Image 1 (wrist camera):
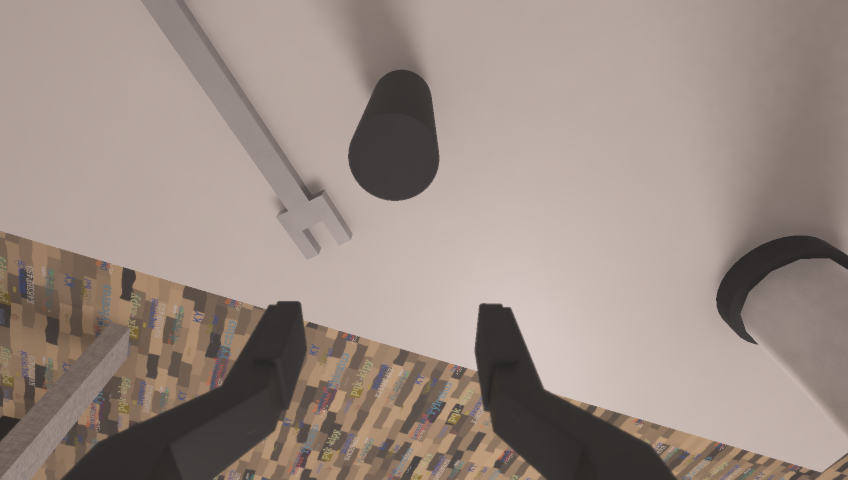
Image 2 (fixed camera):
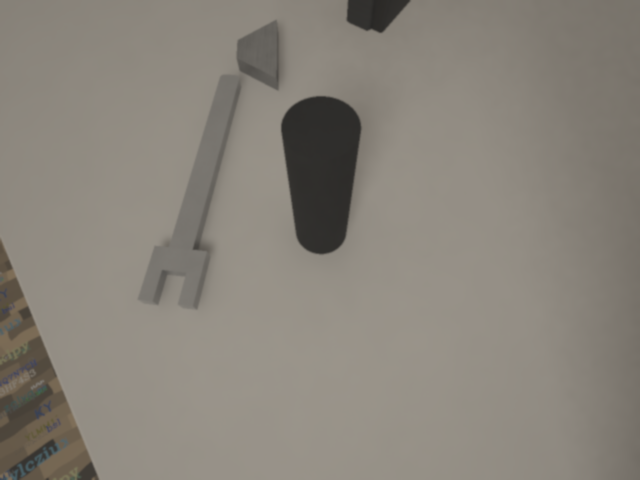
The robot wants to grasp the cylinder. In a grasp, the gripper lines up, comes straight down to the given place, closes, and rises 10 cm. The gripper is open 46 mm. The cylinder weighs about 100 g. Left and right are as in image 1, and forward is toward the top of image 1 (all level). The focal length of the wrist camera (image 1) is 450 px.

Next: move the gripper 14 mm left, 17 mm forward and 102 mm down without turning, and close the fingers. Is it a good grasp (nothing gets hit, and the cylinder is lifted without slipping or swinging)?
No.

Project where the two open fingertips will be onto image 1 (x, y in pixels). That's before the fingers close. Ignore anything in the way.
[319, 148] and [421, 150]
